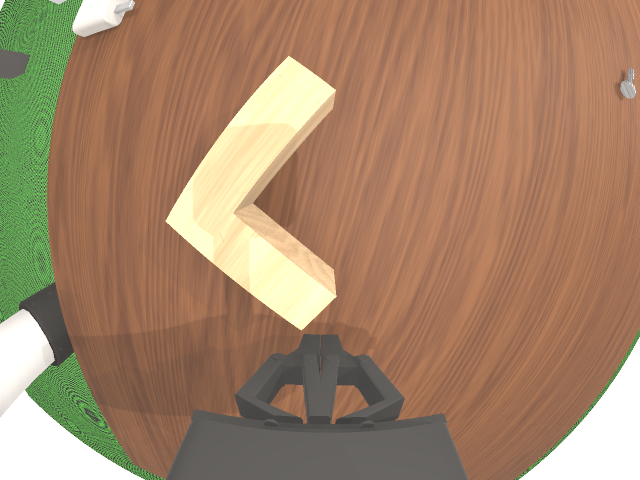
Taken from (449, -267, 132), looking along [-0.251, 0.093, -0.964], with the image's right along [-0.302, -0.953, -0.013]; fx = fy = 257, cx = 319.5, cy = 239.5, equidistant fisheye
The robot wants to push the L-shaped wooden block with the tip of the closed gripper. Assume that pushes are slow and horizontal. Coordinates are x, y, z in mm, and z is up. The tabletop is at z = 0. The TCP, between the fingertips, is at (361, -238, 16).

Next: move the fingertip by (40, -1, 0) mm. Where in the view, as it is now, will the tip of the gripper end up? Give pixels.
(298, 283)

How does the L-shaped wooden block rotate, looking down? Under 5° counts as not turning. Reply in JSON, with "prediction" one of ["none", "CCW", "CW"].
{"prediction": "none"}
